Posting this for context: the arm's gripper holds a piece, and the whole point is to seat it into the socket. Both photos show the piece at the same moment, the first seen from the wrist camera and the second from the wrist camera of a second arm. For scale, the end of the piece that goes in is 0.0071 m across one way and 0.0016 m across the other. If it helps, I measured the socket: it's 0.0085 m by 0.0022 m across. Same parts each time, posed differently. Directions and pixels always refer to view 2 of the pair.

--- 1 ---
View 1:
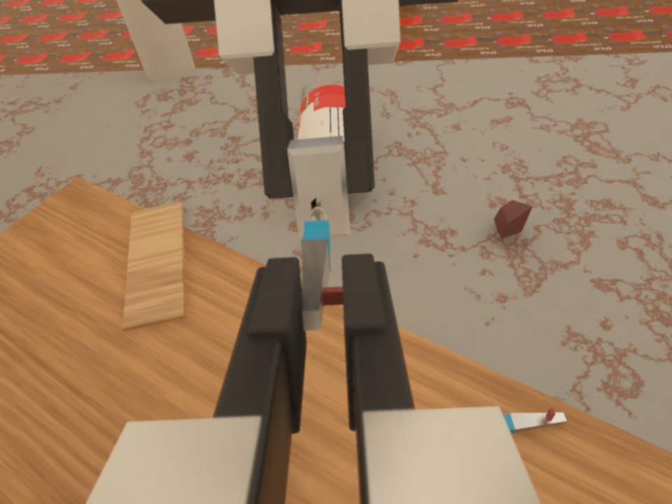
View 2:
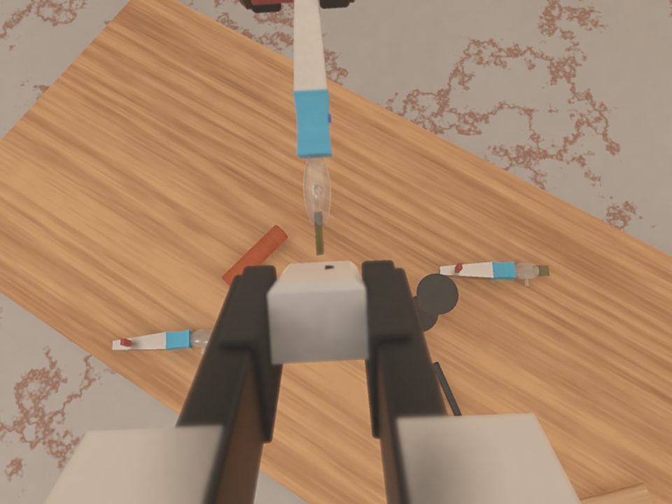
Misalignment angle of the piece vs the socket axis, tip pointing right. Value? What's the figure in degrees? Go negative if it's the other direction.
0
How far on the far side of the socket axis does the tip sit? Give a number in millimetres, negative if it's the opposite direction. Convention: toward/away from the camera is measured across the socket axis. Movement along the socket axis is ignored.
-0.6
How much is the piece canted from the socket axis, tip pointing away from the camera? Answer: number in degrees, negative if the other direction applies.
0
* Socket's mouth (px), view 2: x=329, y=267
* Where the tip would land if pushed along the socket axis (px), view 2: x=321, y=267
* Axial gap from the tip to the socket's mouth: 3.4 mm

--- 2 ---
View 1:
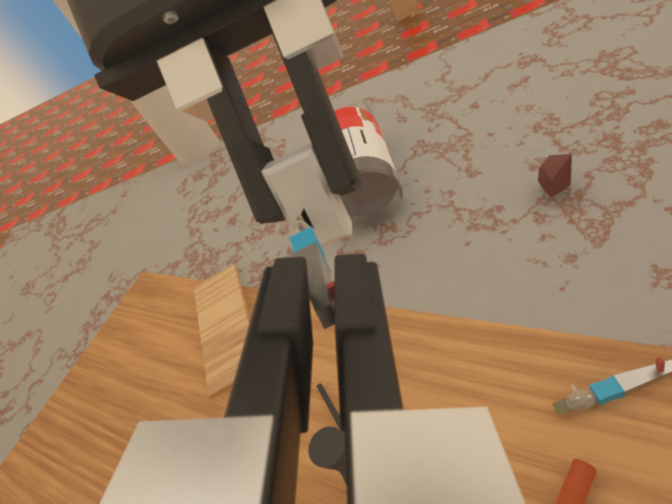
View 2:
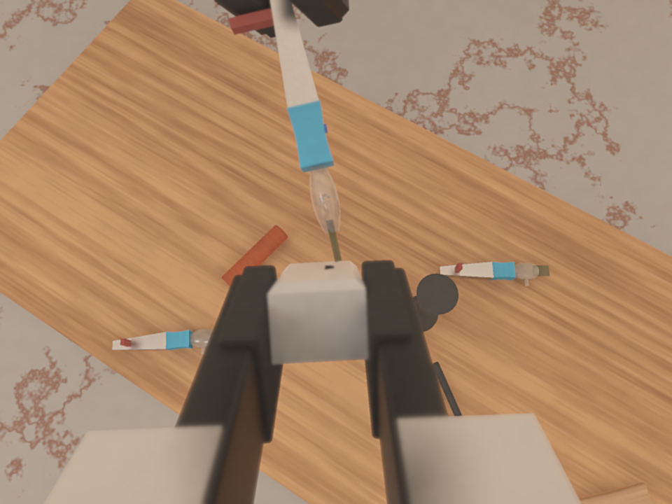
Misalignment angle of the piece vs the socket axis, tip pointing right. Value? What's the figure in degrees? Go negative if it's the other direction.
10
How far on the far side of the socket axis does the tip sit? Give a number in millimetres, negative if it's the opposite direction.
0.6
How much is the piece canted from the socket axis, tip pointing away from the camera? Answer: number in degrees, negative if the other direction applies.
-3
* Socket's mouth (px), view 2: x=329, y=267
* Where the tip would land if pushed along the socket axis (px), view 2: x=338, y=266
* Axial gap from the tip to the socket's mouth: 1.4 mm

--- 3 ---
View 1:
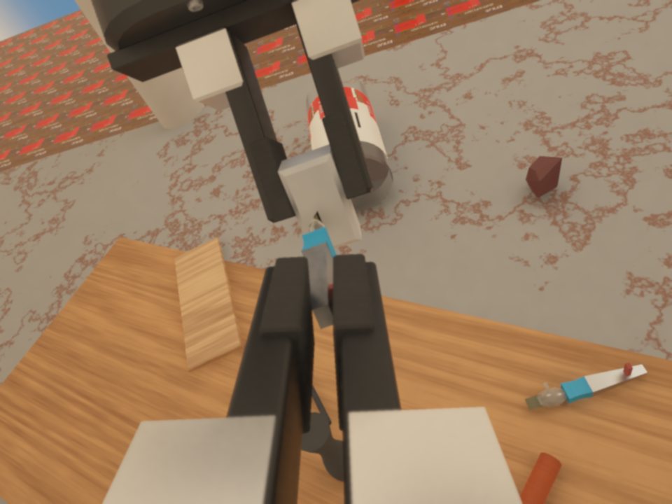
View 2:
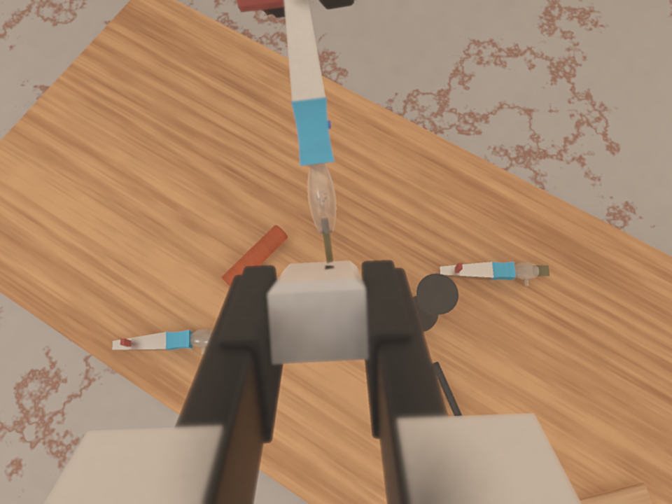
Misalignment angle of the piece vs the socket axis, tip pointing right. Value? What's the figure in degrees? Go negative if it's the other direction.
4
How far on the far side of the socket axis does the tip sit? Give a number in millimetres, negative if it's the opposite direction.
-0.1
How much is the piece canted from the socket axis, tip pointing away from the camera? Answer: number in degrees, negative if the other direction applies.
4
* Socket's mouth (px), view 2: x=329, y=267
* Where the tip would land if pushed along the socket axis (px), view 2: x=330, y=267
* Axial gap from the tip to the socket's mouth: 1.6 mm

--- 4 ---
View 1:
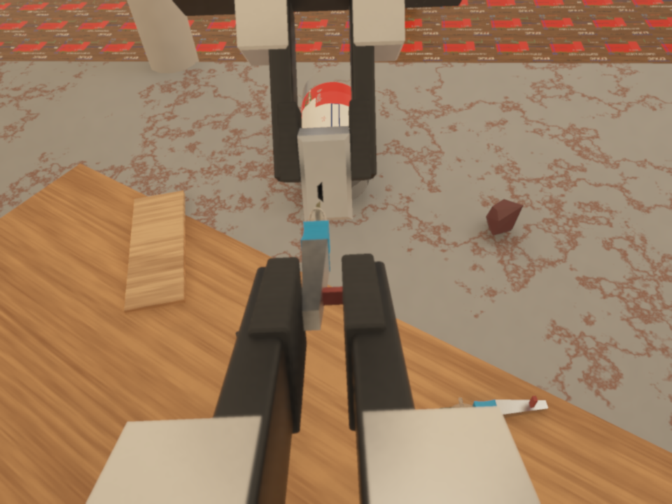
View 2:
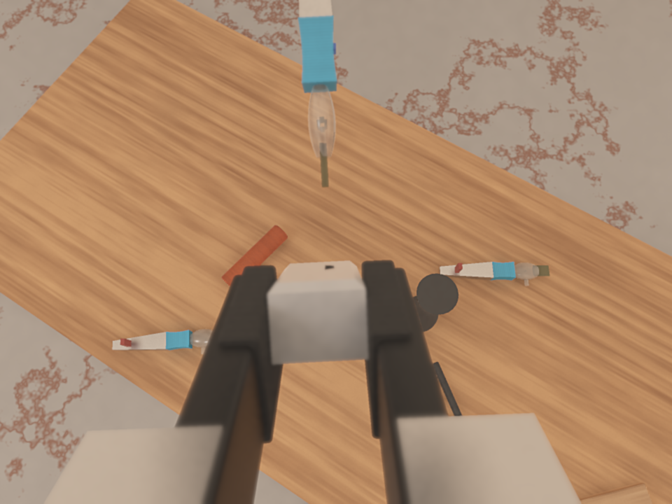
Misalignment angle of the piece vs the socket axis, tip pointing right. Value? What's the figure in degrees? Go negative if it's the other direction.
0
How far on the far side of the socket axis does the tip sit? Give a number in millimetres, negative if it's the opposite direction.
0.2
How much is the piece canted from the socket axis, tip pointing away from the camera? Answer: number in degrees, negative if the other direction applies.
0
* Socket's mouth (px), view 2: x=329, y=267
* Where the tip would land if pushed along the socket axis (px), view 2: x=329, y=267
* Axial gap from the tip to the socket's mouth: 19.0 mm
